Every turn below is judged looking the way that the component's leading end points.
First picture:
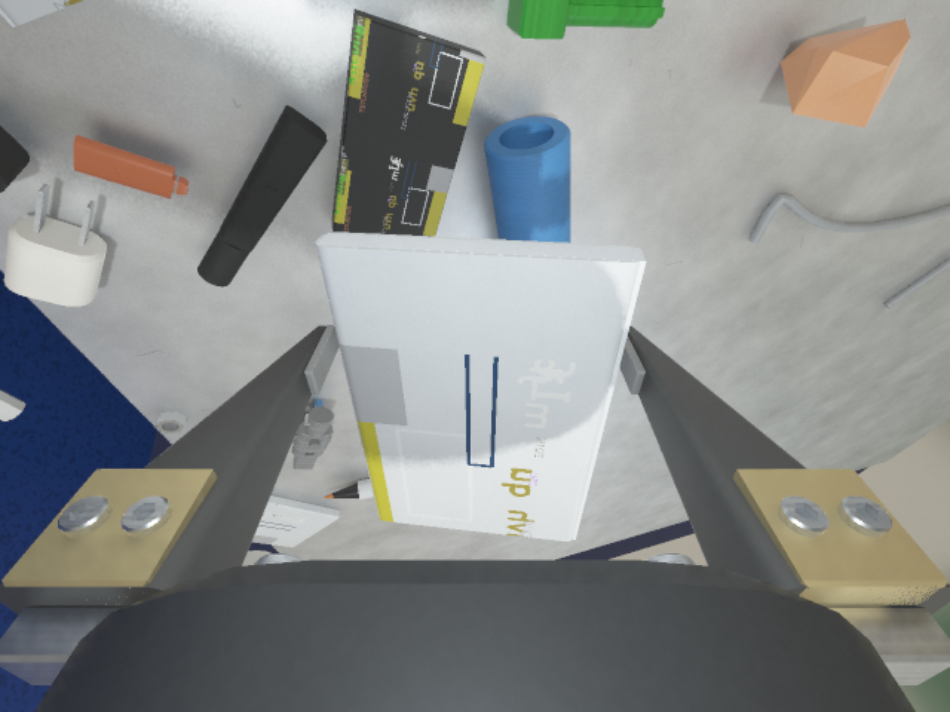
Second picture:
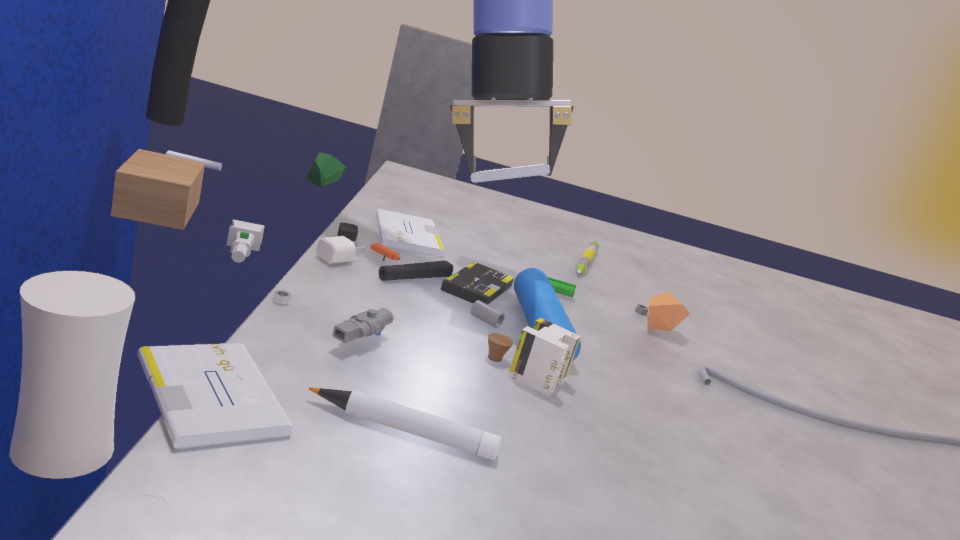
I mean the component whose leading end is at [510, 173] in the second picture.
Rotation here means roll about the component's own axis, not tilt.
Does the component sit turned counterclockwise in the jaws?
No
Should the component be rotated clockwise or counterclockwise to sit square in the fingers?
Counterclockwise
